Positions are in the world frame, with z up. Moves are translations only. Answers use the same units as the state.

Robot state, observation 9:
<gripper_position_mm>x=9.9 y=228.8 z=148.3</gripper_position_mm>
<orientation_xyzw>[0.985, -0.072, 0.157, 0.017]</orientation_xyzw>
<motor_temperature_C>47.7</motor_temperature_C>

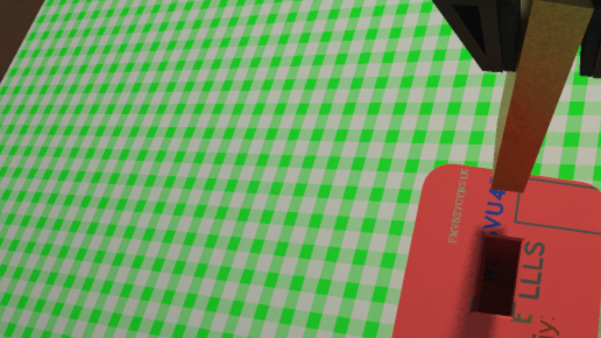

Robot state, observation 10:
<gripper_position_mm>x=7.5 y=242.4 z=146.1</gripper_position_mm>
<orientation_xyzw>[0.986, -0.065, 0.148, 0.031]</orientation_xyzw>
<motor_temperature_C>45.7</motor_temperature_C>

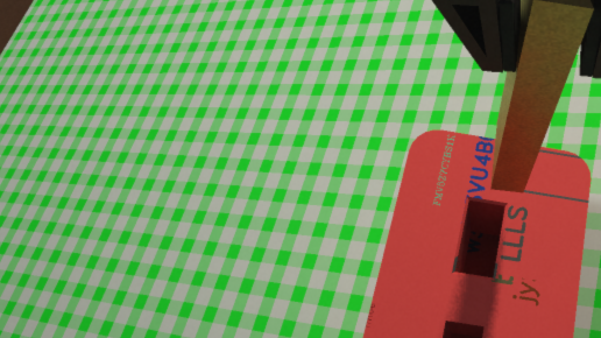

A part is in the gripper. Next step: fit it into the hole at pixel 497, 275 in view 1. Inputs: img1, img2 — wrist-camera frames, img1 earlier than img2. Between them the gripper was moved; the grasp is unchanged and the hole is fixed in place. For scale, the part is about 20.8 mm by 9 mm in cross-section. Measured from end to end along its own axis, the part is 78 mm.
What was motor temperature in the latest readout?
45.7 C

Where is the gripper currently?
x=7.5 y=242.4 z=146.1

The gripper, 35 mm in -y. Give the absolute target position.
x=7.5 y=207.4 z=146.1
